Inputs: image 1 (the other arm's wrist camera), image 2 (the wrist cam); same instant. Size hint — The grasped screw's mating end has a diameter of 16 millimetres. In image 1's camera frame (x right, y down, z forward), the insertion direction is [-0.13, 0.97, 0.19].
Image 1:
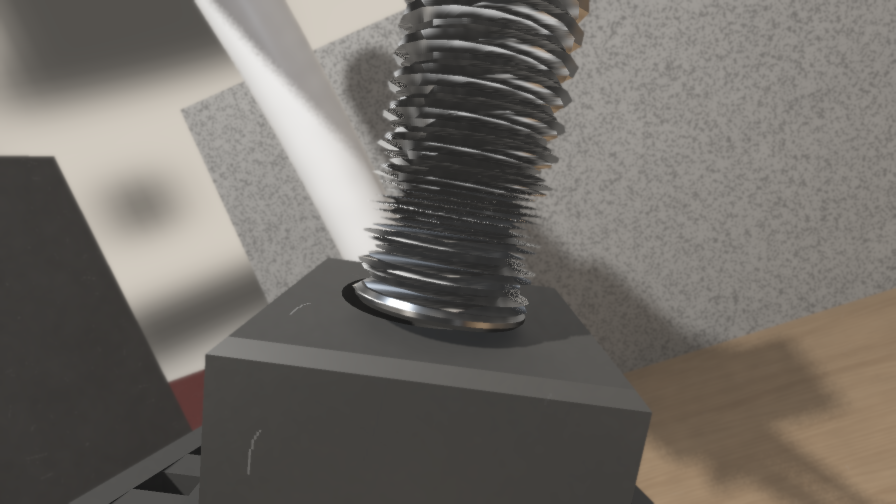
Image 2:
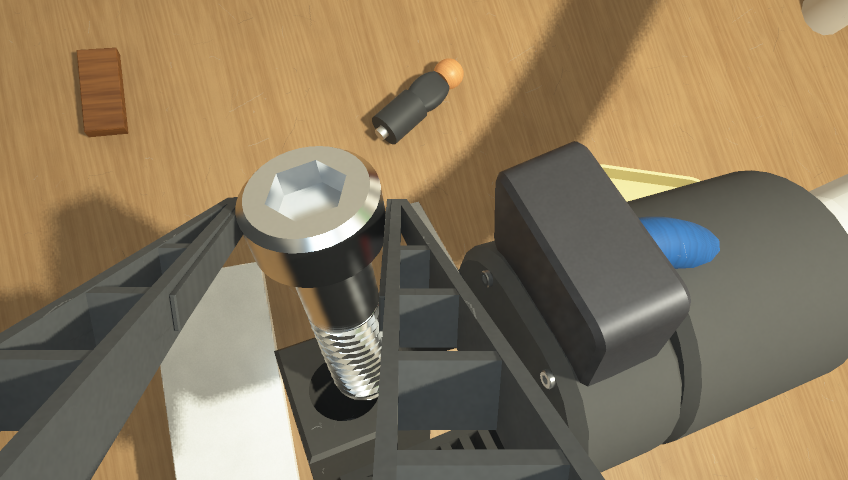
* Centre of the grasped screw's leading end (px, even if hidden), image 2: (365, 372)
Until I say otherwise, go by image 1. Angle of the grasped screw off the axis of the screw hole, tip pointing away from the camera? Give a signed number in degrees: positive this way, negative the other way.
-6
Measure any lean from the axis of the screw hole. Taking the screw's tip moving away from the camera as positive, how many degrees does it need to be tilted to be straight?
6°
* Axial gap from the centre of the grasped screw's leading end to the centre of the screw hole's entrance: 1.0 mm
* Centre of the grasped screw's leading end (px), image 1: (439, 308)
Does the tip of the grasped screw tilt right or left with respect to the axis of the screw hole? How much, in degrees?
Left, 3°
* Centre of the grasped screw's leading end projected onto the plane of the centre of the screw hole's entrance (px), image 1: (437, 318)
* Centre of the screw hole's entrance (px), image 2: (344, 387)
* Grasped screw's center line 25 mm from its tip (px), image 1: (491, 27)
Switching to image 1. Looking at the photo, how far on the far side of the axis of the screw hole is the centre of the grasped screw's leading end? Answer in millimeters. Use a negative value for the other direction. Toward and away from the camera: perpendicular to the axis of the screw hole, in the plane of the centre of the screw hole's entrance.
-5.9
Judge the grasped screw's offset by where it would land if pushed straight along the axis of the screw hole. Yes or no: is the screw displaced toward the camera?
Yes
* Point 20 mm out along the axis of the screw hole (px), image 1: (454, 97)
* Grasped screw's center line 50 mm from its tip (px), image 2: (323, 243)
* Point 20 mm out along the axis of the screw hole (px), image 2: (339, 345)
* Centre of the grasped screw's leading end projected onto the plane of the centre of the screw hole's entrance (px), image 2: (366, 374)
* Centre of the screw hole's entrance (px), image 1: (427, 298)
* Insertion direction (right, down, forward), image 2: [-0.03, 0.64, 0.77]
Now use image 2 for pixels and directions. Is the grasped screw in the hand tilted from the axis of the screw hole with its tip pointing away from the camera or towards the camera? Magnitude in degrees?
Towards, 1°
